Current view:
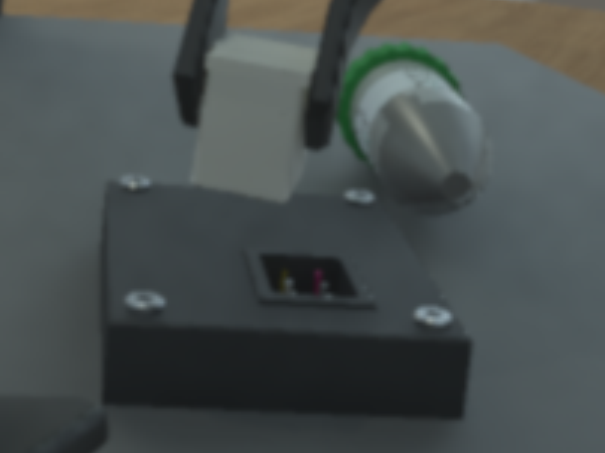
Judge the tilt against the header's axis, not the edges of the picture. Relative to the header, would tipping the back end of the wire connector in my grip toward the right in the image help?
No
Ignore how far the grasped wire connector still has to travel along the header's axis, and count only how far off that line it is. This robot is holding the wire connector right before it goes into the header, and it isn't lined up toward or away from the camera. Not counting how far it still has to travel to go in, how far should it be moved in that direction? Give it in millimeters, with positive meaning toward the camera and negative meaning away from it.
-25.1 mm
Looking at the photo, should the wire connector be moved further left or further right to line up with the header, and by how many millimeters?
Further right, 11.1 mm
